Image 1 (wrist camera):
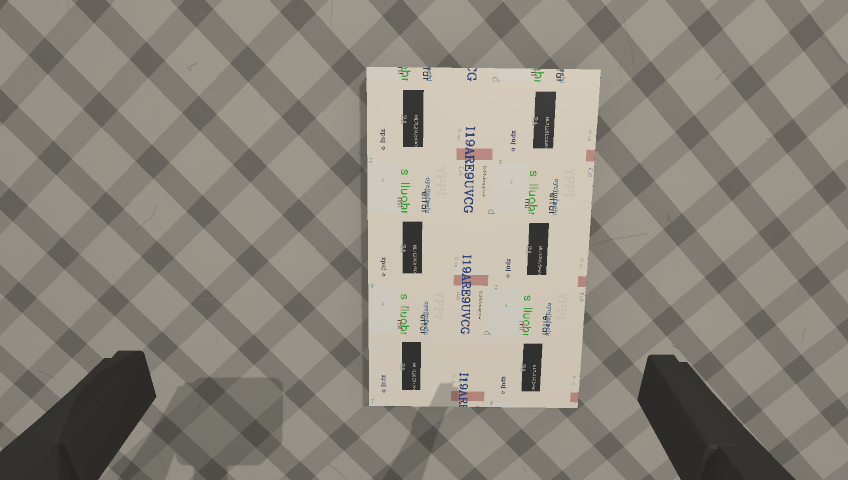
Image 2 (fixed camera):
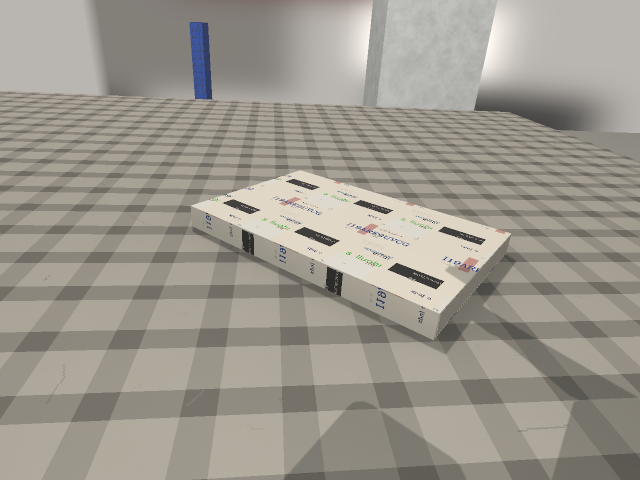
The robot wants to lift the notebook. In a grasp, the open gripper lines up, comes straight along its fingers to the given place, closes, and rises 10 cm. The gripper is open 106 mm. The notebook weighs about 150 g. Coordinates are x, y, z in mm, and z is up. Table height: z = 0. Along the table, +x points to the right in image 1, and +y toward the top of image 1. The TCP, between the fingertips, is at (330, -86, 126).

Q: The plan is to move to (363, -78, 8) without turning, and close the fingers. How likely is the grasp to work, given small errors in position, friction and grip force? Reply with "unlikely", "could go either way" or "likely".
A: could go either way

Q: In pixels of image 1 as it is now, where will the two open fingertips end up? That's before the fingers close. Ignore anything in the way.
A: (367, 241) and (603, 243)

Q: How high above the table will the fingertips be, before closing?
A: 8 mm
